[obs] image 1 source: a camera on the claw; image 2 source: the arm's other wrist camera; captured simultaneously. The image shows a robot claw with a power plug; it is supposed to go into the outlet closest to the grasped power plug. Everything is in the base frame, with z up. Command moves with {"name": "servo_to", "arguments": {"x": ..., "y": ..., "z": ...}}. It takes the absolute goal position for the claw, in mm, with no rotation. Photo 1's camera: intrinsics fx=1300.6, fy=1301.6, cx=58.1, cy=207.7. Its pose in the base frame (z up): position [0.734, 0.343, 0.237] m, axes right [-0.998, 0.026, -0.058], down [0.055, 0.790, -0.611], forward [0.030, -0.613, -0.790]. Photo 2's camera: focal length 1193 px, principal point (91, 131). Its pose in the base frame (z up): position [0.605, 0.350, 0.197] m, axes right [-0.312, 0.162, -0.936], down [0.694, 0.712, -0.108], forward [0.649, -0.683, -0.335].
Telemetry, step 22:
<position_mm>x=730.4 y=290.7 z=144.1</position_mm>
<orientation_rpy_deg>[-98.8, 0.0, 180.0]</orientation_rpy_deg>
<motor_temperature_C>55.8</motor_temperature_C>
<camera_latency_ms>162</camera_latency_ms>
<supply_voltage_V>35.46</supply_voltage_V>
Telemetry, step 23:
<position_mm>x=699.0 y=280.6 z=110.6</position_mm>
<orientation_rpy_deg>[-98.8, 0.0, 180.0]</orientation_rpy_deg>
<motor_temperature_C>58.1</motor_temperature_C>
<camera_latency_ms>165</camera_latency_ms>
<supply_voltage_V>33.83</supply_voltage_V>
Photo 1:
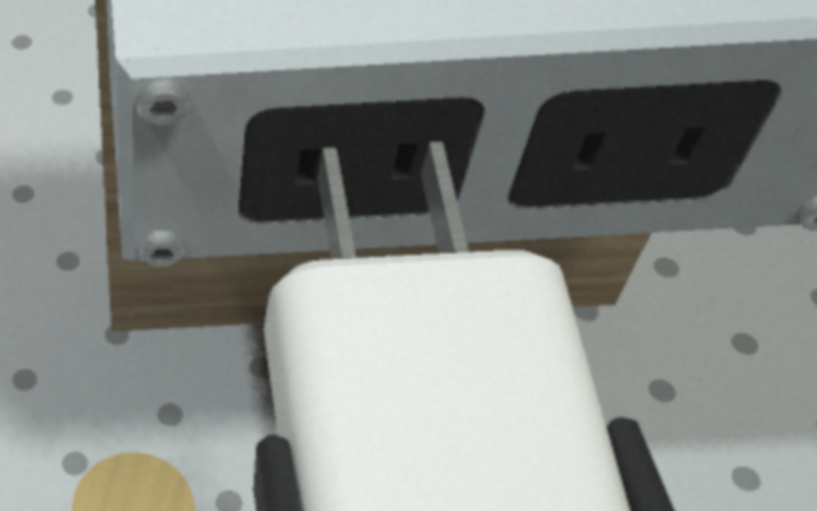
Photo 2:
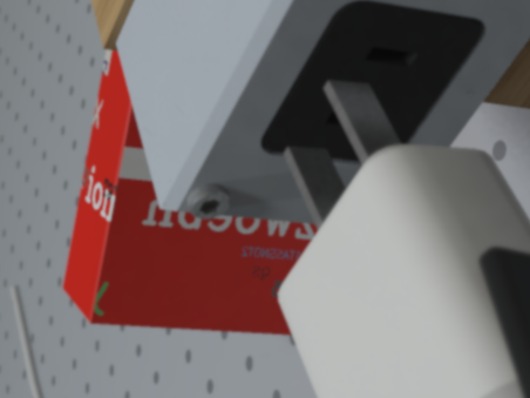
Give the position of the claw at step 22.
x=730.4 y=290.7 z=144.1
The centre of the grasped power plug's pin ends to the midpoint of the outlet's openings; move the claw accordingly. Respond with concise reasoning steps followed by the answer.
Now at x=699.0 y=280.6 z=110.6
Move by x=0.2 y=-7.6 z=-10.3
x: 699.0 + 0.2 = 699.2
y: 280.6 - 7.6 = 273.0
z: 110.6 - 10.3 = 100.3
=> {"name": "servo_to", "arguments": {"x": 699.2, "y": 273.0, "z": 100.3}}
